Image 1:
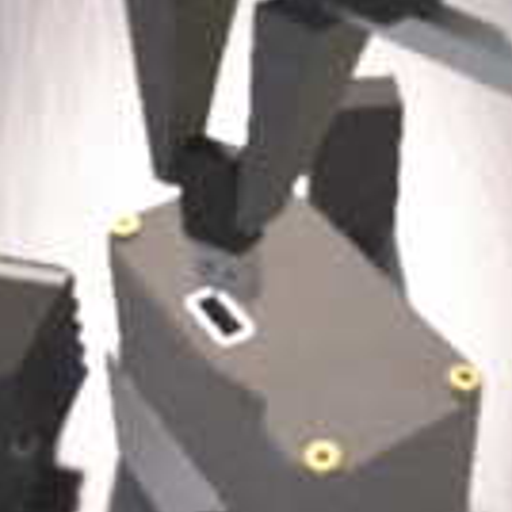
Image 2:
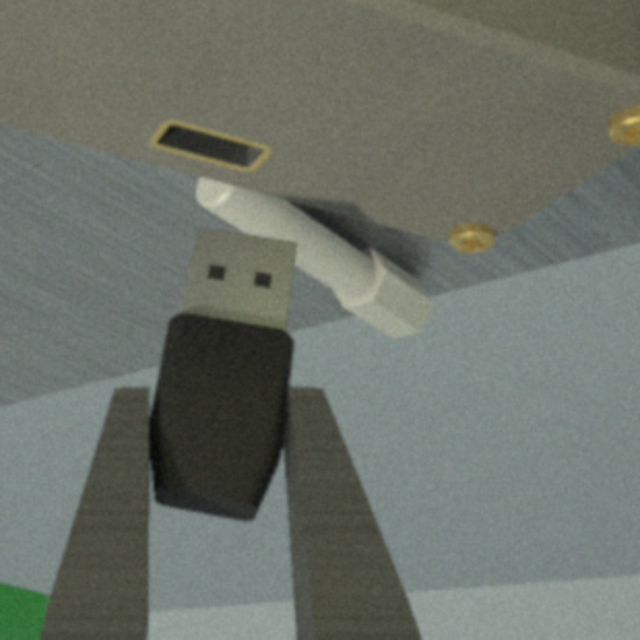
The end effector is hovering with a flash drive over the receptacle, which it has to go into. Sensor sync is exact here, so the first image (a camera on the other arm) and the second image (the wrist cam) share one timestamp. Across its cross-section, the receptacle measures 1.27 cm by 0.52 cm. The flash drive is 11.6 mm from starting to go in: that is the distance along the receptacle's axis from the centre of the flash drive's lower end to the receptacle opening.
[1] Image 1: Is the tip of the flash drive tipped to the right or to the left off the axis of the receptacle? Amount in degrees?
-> Right, 3°

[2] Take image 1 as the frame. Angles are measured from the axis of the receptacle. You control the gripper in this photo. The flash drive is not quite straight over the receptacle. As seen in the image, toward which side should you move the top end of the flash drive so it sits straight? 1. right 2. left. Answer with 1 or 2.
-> 1
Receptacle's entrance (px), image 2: (210, 146)
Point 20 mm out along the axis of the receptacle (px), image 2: (201, 297)

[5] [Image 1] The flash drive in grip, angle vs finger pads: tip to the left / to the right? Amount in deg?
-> Right, 10°
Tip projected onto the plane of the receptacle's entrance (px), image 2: (248, 158)

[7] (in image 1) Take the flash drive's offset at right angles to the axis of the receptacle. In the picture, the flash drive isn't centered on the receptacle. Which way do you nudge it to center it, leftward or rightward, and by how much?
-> Leftward, 2.1 mm

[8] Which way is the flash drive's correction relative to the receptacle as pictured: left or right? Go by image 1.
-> Left

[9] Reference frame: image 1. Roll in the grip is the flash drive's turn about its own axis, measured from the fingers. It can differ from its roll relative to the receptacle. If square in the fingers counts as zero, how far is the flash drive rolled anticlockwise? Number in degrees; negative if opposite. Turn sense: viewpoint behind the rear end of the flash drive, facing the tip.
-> 0
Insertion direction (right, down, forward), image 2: [0.07, -0.82, 0.57]

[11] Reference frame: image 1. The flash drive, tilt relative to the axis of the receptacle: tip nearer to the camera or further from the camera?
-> Nearer
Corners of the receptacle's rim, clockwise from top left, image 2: (170, 123), (266, 149), (248, 168), (155, 143)
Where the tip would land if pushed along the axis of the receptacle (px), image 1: (232, 333)
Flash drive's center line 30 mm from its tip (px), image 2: (205, 497)

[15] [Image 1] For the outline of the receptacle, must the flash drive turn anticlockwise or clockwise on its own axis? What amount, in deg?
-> Clockwise, 22°
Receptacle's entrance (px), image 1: (219, 315)

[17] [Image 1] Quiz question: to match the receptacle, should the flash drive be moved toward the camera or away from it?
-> Away from it
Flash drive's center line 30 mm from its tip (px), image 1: (214, 151)
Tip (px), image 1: (230, 289)
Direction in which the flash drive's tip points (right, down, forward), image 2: [0.18, -0.78, 0.60]
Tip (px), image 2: (245, 242)

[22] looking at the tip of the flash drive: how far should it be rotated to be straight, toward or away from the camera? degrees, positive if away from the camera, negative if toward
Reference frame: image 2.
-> -3°
